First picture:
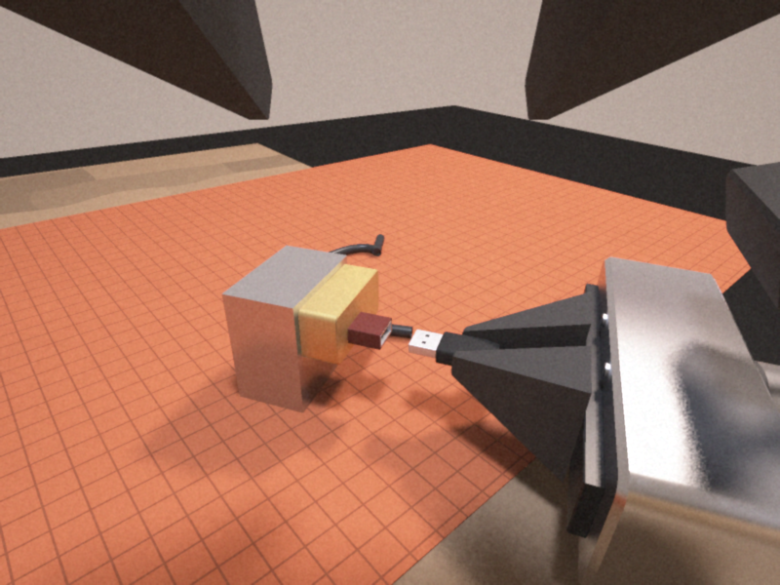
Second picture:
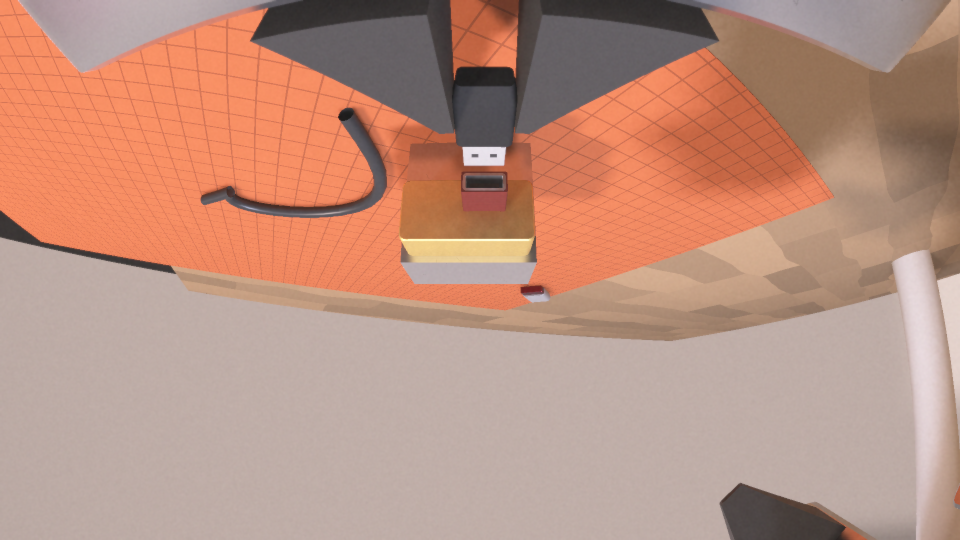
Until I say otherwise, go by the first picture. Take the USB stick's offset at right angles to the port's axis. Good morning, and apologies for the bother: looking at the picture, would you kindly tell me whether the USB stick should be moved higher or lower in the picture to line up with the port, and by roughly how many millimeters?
Higher, by 0.7 mm
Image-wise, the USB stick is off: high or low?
Low
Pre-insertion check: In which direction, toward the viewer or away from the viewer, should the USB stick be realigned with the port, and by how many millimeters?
Toward the viewer, 0.6 mm
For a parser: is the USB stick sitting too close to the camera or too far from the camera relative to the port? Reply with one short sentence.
It is too far from the camera.
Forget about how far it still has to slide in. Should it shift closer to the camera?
Yes
